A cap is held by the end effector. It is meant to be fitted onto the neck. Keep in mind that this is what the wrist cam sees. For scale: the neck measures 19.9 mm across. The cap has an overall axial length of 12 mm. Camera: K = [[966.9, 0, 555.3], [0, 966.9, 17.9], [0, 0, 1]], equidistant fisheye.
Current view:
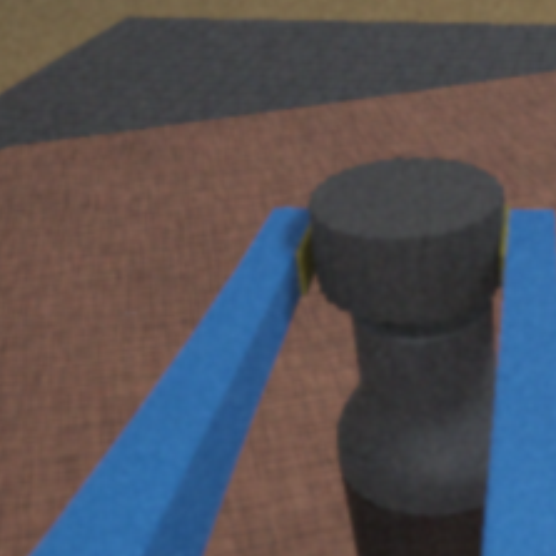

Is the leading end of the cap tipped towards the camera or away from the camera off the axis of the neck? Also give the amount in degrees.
2 deg towards
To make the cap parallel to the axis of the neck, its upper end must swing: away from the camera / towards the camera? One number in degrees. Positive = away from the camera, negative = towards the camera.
-2
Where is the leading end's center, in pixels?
[411, 273]
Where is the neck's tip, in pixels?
[421, 299]
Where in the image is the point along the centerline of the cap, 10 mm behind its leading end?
[406, 208]
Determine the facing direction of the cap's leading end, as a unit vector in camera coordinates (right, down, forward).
[0.01, 0.97, 0.25]
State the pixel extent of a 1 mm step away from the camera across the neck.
3.9
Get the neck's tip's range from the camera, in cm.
13.6 cm
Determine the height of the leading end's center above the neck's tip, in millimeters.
3.8
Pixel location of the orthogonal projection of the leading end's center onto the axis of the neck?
[419, 275]
